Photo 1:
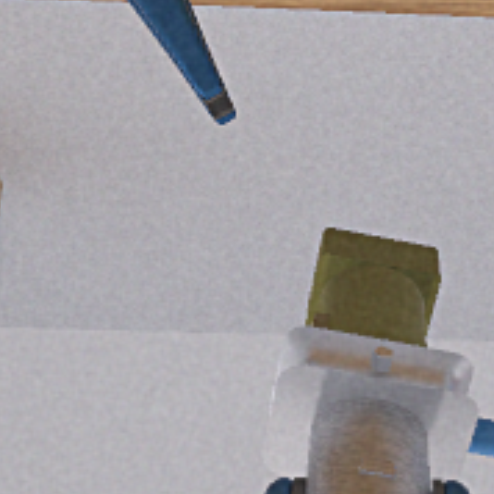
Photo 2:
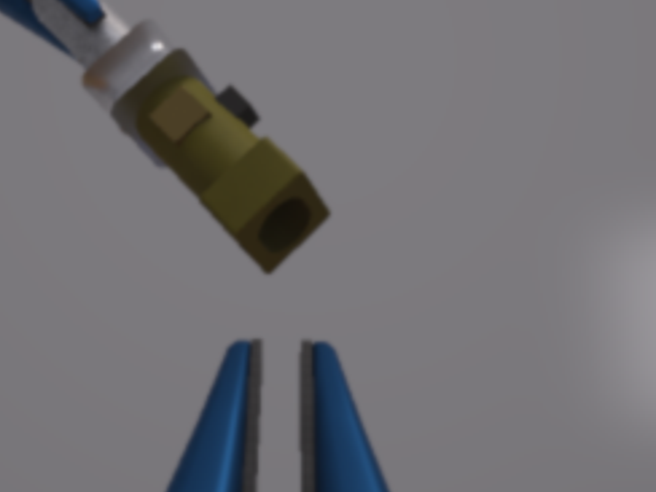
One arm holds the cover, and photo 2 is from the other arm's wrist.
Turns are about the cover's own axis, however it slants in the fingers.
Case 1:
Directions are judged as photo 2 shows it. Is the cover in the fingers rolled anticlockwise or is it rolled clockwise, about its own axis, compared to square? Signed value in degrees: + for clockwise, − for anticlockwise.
-10.7

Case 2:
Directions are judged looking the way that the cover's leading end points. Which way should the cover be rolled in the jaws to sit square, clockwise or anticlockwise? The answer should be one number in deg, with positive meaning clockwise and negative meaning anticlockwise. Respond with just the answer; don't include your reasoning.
-10.7
